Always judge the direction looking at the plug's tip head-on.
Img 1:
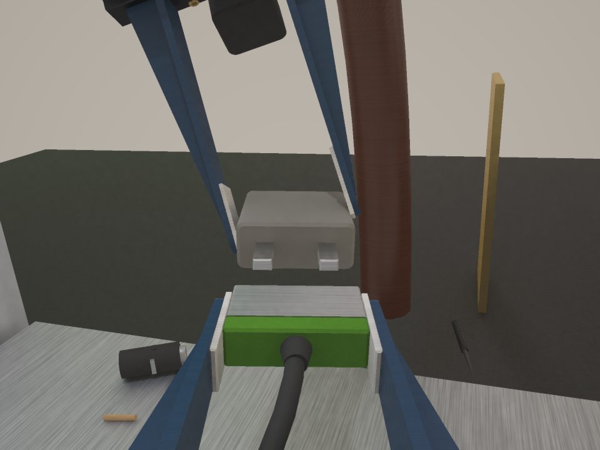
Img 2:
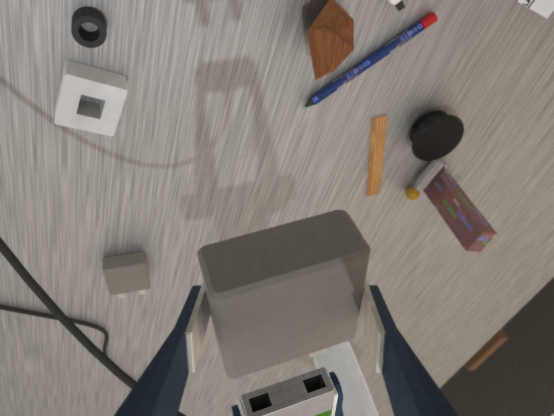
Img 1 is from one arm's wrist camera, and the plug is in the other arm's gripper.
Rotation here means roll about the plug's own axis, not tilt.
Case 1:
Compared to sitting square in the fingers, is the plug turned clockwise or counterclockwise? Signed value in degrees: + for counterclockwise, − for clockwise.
-20
